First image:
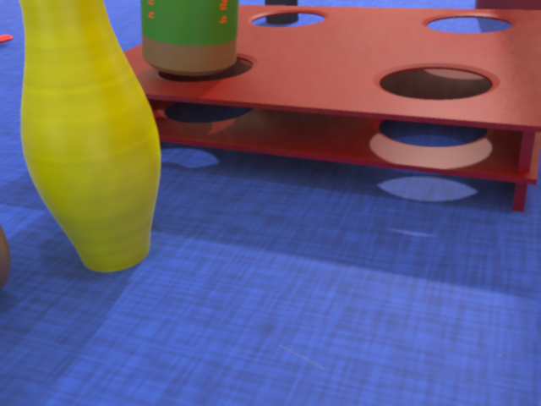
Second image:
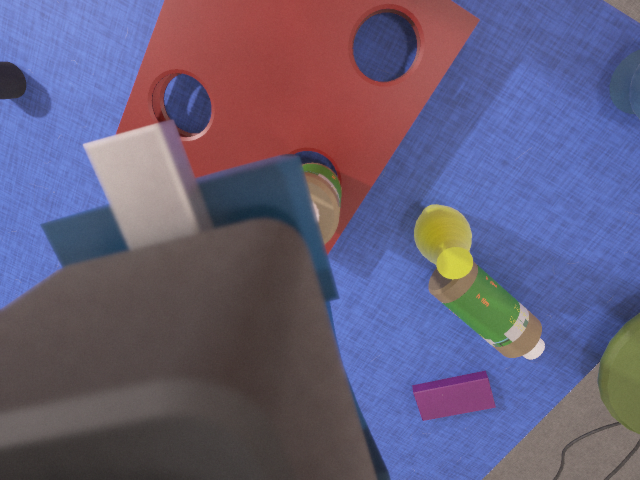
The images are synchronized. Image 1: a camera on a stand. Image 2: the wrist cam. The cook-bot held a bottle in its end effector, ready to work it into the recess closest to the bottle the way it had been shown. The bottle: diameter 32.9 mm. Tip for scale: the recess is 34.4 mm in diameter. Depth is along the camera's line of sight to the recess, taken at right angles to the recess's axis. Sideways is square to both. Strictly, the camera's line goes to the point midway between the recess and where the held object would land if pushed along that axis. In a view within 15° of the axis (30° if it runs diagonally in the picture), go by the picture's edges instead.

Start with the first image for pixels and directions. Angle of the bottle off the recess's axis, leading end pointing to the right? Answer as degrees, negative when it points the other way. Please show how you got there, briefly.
Leading end at [189, 62]
20 mm back along its center line: [190, 4]
If it were straight, that would be at [182, 4]
The difference has a component of 7.8 px to the right
At about 2.97 px/mm, that's 7.8 / 2.97 = 2.6 mm
Its tail end leans asin(2.6 / 20) = 7° that way, so its leading end points to the left
Answer: -7
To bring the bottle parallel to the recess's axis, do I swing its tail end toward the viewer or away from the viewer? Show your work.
If it were straight, the bottle would be seen about 75° from end-on
It's seen about 73° from end-on
Its tail end leans 75 - 73 = 2° toward the viewer, so its leading end points away from the viewer
Answer: away
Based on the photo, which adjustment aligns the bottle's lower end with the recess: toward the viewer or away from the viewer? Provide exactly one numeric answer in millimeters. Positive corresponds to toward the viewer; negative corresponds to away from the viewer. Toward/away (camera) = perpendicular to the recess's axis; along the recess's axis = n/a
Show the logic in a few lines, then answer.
The first image: leading end at [189, 62], recess at [205, 66]
The second image: leading end at [313, 191], recess at [308, 180]
Let g be the gap along the axis, d the offset away from the first image's camera, and s the offset to the right in the first image
s ≈ -5.4 mm
In the first image it looks 1.7 mm out along the axis: 0.97 g + 0.26 d = 1.7
In the second image it looks 5.3 mm across the axis (right is positive): -0.87 d - 0.49 s = 5.3
Solving: g = 2.6 mm, d = -3.1 mm
Answer: -3.1
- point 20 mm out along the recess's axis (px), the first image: [198, 9]
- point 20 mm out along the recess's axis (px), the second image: [303, 190]
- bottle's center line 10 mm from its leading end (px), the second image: [311, 193]
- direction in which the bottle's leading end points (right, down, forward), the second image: [0.05, -0.24, 0.97]
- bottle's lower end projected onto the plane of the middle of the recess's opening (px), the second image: [313, 190]
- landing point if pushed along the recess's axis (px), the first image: [190, 69]
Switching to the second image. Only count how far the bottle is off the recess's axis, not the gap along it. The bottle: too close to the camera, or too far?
Too far
